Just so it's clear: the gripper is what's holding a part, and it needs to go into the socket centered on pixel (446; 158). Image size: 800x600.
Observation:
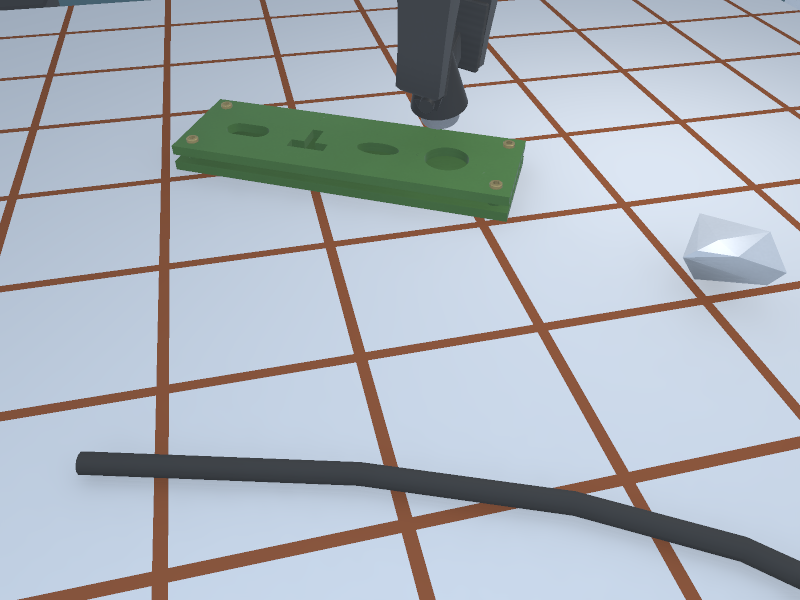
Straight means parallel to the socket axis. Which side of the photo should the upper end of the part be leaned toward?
The right.

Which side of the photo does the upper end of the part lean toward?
The left.

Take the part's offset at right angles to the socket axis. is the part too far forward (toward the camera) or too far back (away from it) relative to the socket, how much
too far back, 14 mm

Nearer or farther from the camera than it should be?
farther

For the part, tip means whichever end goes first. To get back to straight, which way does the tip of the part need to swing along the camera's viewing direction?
Toward the camera

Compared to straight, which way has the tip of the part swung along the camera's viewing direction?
Away from the camera

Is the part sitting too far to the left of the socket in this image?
Yes
